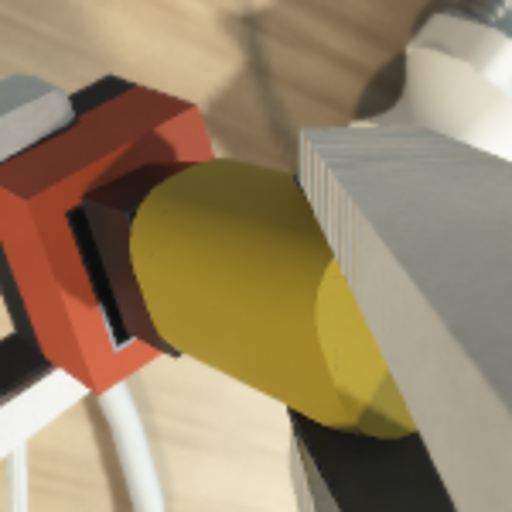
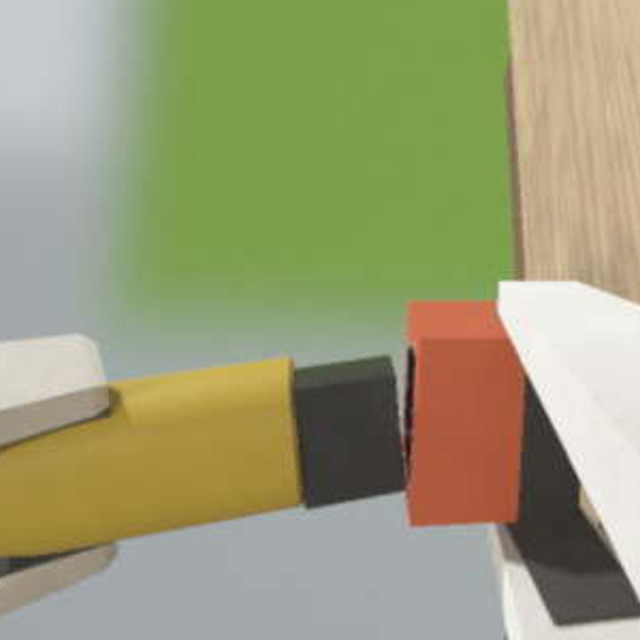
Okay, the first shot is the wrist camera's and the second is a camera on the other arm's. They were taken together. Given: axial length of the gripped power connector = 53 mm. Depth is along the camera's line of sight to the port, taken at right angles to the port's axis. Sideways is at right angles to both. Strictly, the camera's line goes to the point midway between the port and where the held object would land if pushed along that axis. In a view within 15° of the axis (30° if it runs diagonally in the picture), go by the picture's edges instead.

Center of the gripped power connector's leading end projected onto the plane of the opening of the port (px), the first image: (151, 232)
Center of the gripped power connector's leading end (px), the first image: (158, 235)
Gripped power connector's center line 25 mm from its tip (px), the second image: (217, 442)
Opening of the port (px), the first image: (148, 247)
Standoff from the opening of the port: 2 mm
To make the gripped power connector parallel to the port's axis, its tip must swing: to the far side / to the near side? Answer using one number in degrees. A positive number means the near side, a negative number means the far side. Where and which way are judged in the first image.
7
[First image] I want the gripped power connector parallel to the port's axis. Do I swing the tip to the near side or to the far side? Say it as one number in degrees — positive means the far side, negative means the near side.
-7
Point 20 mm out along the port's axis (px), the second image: (268, 407)
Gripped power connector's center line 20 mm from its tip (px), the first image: (234, 263)
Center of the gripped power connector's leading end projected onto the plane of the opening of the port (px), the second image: (408, 413)
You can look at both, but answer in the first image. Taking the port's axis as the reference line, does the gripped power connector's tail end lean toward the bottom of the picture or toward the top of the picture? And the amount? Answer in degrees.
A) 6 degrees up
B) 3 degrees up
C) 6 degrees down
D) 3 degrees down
B
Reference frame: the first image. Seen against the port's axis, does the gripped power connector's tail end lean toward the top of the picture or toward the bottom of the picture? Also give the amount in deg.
3 degrees up
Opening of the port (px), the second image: (409, 404)
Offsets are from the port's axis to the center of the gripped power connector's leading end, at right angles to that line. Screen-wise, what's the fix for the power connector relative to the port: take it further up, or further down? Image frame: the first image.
Take it further down on the screen.
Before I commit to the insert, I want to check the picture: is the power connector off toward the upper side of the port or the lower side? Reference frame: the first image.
It's off toward the upper side in the picture.
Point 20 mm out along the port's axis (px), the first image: (237, 293)
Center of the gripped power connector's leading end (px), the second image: (395, 413)
